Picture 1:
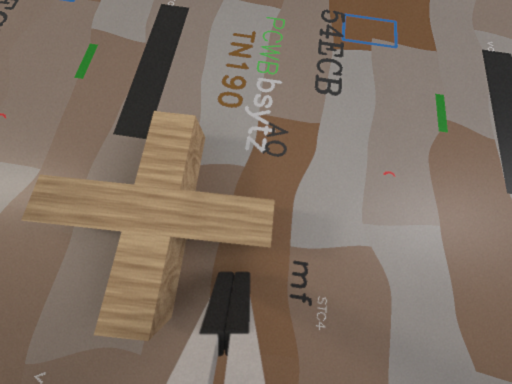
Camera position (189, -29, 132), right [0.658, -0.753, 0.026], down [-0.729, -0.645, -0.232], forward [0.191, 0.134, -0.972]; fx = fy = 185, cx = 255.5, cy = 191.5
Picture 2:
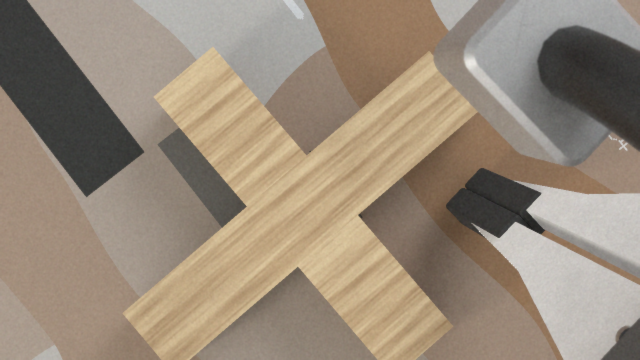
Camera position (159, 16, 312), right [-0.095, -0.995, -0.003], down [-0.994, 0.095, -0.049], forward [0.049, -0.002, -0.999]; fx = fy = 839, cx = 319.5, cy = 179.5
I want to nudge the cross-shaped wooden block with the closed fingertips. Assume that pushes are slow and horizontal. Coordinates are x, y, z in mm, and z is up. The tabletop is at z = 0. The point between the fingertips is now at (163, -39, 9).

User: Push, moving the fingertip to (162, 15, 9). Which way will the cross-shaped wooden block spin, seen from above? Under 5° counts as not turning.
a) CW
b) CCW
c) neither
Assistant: c

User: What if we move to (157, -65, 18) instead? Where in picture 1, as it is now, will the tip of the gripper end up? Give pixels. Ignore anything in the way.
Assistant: (260, 325)

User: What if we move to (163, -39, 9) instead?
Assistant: (234, 279)

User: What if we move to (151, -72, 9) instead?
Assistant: (263, 337)

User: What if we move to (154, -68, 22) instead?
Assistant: (261, 340)
